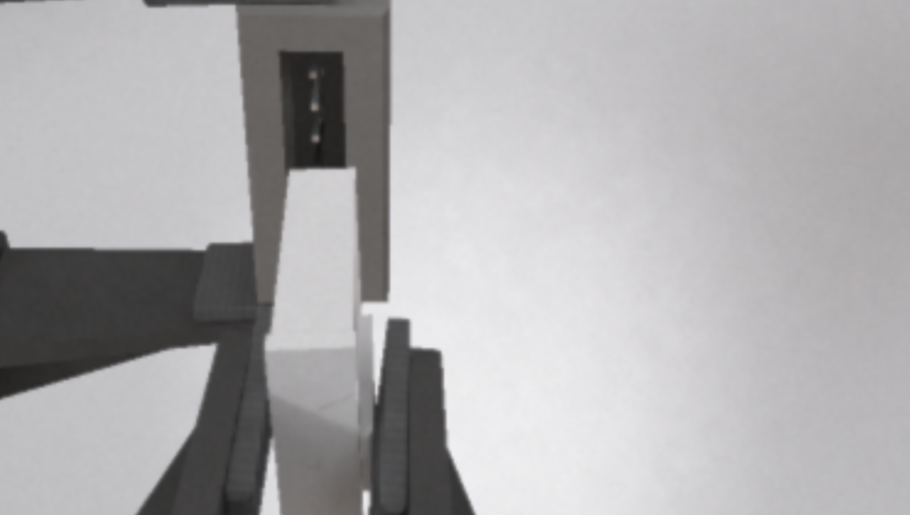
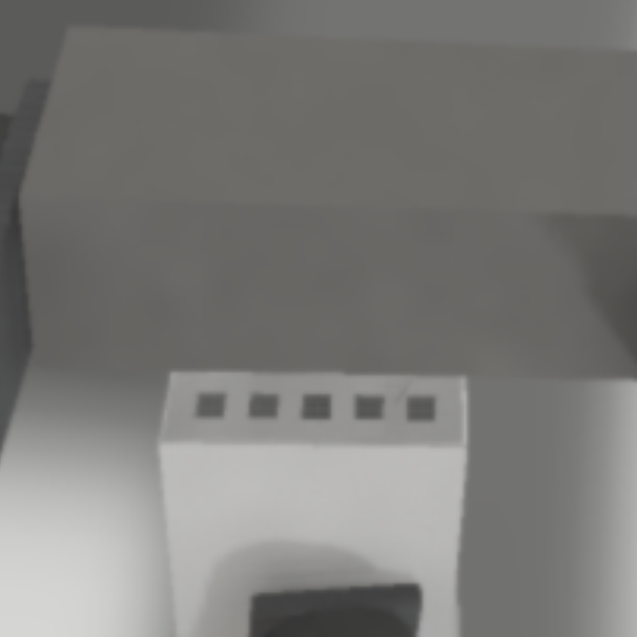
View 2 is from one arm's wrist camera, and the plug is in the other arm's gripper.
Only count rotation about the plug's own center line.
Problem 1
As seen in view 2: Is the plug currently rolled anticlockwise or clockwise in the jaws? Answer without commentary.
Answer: clockwise
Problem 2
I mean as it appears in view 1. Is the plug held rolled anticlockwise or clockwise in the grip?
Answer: anticlockwise
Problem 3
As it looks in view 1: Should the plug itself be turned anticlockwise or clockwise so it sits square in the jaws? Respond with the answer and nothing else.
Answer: clockwise
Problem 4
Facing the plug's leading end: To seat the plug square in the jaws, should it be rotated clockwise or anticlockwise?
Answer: anticlockwise
